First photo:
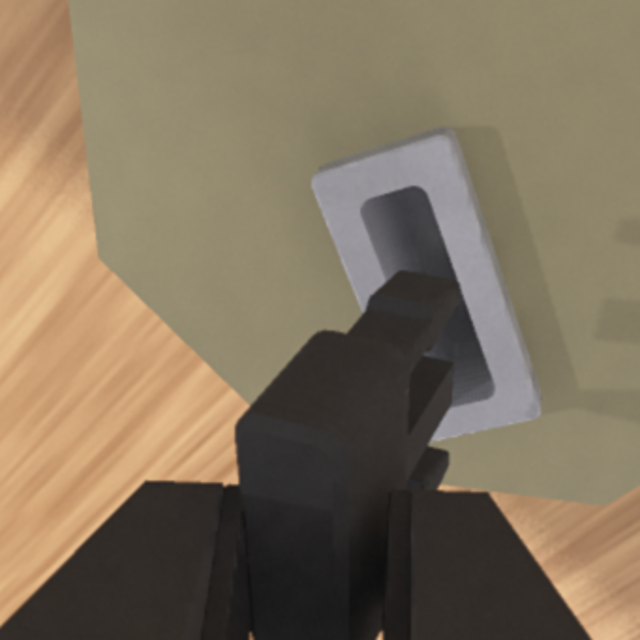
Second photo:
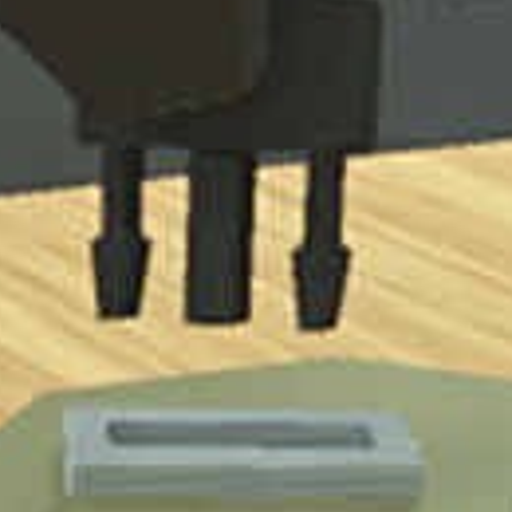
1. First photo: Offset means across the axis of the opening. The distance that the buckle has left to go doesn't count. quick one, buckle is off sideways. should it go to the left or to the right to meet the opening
to the left
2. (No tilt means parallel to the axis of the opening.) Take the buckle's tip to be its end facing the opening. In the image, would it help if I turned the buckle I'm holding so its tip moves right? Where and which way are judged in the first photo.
No
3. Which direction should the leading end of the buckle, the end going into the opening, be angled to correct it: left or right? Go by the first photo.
left
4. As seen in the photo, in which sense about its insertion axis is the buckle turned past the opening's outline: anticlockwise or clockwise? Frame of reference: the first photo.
clockwise
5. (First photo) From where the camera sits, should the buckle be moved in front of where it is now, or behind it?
in front
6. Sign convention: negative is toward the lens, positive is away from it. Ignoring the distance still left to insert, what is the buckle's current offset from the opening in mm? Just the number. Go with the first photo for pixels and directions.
2.8
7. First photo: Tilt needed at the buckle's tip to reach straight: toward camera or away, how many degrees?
Away, 6°
